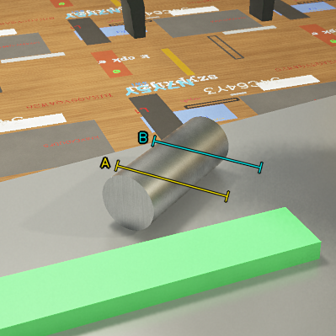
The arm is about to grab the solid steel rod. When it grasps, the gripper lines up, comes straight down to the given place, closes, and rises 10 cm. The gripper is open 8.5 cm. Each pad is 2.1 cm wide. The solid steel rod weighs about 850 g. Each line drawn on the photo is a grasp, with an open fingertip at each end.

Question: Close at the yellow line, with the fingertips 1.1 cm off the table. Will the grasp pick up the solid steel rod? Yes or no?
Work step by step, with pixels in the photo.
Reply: Open fingertips: (116, 165) and (227, 196)
Way in: clear.
The fingers overlap it by 2.7 cm from their tips.
Width at the pads: 3.7 cm
Once gripped, the pads press on it head-on.
Weight: about 850 g
Center of mass: (169, 169), 0.0 cm horizontally from the middle of where it's gripped
The pads can hold that.
Answer: Yes
